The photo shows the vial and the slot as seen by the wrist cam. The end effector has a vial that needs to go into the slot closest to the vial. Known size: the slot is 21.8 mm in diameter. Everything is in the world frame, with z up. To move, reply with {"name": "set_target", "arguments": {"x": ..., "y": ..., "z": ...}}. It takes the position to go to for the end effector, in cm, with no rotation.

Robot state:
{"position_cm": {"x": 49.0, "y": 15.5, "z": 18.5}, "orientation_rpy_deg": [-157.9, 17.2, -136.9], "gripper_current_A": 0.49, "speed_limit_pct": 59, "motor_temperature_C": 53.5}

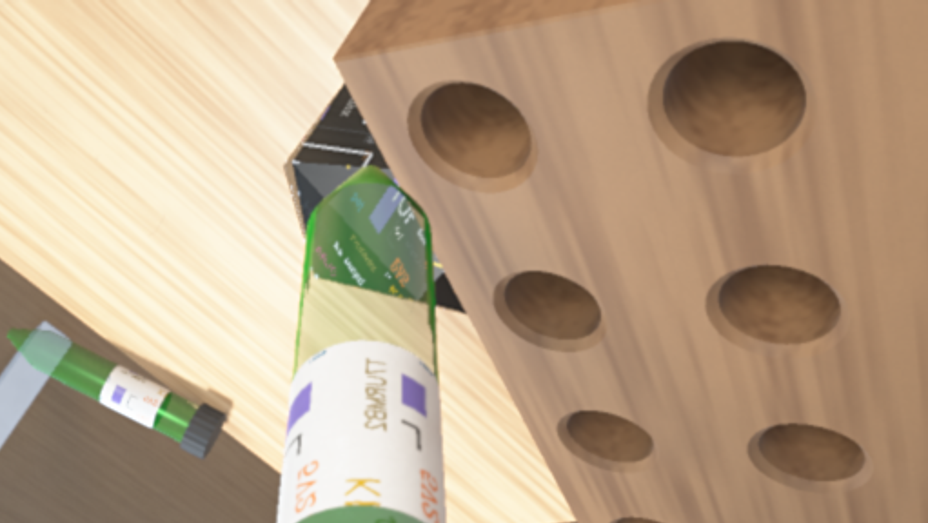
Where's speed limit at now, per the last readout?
59%
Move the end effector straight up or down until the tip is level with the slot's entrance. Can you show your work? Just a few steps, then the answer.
Now at {"x": 49.0, "y": 15.5, "z": 18.5}
Move by {"x": 0.0, "y": 0.0, "z": -2.0}
x: 49.0 + 0.0 = 49.0
y: 15.5 + 0.0 = 15.5
z: 18.5 - 2.0 = 16.5
Final answer: {"name": "set_target", "arguments": {"x": 49.0, "y": 15.5, "z": 16.5}}
